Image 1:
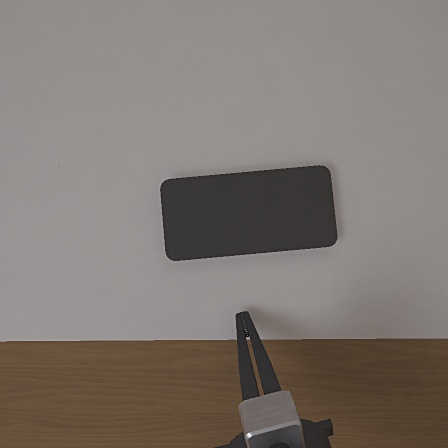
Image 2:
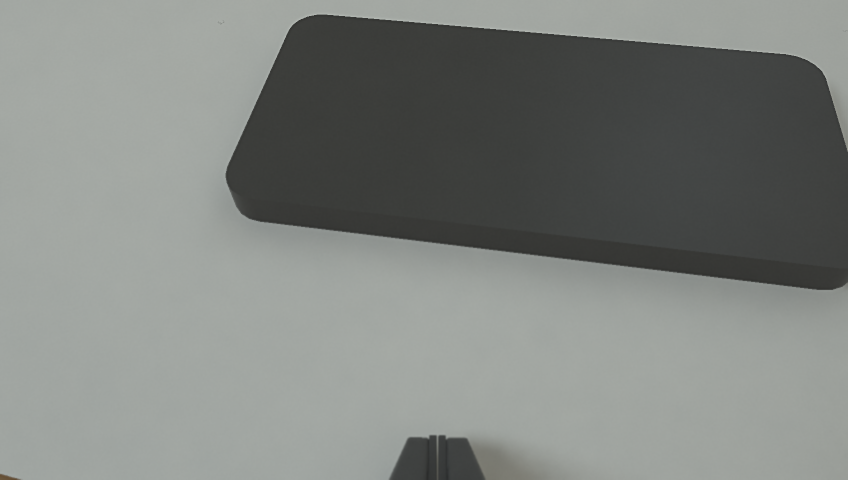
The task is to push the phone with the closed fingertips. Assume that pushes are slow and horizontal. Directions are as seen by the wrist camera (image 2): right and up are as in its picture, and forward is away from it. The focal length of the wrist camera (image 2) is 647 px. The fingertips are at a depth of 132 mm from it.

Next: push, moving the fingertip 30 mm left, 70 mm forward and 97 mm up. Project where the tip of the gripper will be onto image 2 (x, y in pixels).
(336, 68)

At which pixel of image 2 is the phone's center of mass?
(538, 133)

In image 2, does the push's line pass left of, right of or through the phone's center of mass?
Left of it

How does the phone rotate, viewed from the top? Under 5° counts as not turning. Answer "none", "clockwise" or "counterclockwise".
clockwise
